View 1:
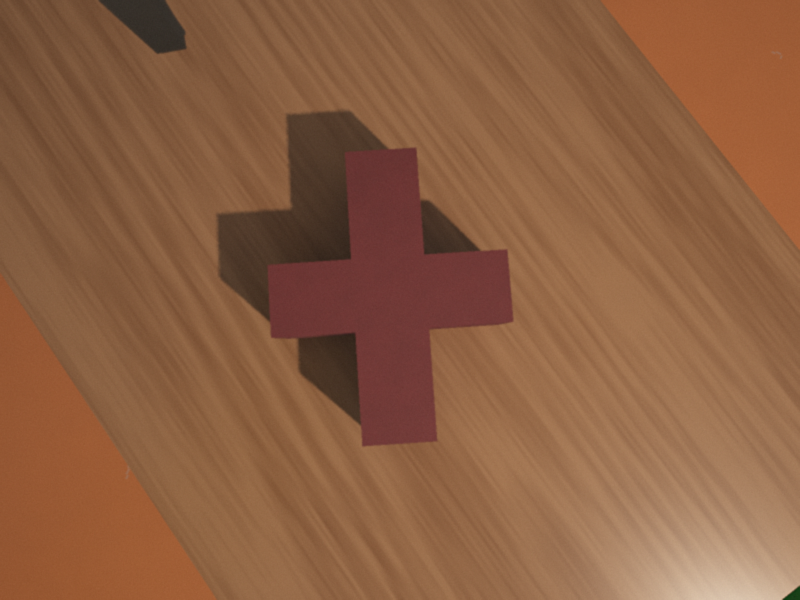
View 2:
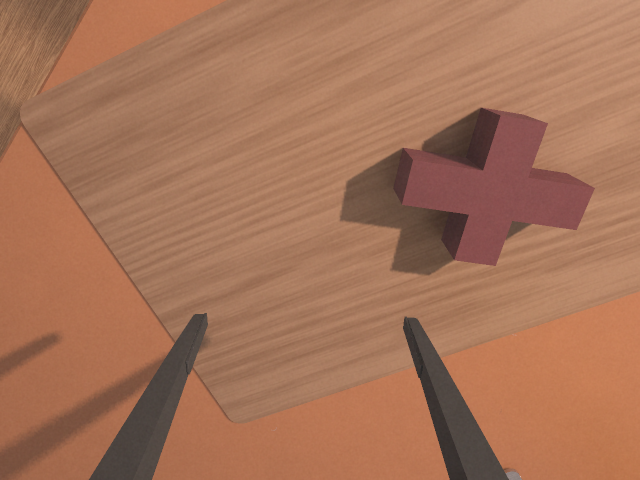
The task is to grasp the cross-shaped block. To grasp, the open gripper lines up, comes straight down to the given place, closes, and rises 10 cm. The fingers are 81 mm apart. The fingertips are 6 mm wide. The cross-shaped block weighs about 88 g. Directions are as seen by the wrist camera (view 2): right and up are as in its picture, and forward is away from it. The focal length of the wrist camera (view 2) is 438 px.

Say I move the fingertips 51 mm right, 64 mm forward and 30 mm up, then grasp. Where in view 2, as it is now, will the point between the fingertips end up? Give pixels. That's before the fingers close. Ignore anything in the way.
(400, 245)

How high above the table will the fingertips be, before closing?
20 mm

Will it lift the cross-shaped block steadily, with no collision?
No

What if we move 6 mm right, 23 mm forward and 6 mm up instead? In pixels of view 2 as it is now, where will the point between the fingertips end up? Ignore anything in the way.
(320, 298)

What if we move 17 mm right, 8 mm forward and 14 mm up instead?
(347, 284)

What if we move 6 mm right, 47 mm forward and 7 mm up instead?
(320, 290)

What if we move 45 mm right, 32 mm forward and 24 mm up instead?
(400, 258)
